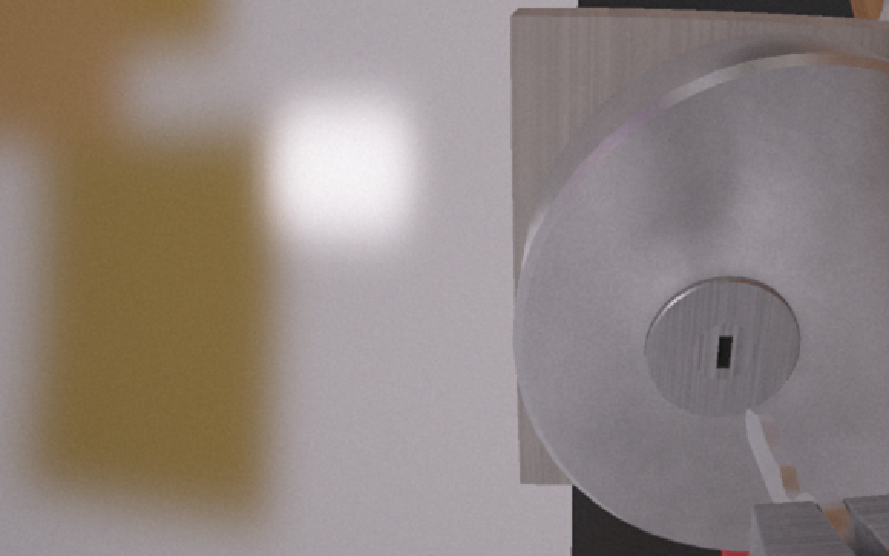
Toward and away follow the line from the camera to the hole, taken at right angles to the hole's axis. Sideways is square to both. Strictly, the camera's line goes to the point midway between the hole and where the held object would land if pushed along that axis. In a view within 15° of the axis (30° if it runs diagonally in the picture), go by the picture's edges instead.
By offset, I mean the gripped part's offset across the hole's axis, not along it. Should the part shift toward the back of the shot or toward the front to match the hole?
Toward the back
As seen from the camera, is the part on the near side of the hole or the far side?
near
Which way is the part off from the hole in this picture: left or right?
right
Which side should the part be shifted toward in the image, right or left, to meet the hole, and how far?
Left, 1.5 mm
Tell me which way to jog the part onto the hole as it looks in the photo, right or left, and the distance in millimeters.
Left, 1.5 millimeters
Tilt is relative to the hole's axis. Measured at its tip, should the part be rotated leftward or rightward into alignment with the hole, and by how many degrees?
Rightward, 3°
